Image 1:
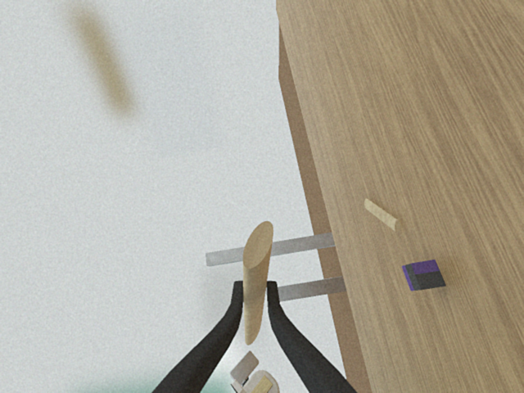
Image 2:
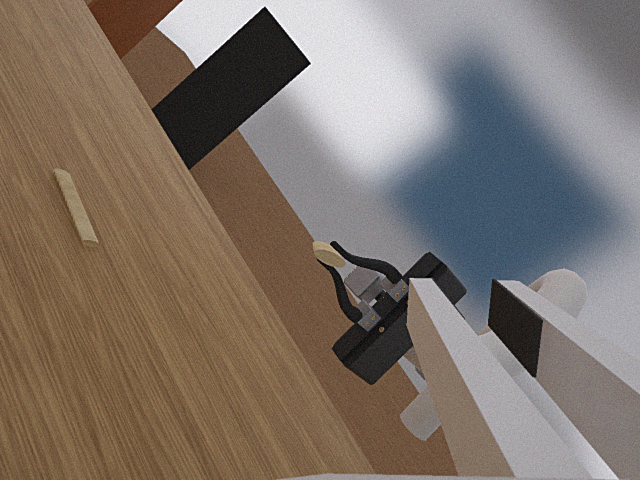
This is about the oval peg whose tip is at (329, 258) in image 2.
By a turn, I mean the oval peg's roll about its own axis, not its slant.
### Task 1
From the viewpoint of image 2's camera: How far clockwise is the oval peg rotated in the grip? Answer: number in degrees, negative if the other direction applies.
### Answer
-21
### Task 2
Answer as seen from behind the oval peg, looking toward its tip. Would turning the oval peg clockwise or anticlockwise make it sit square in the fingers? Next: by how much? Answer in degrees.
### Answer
anticlockwise, 21°
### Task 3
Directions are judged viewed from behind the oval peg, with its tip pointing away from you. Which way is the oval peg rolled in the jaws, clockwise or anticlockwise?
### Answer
clockwise
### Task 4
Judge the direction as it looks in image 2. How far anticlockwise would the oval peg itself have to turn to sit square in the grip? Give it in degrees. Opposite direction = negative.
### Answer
-21
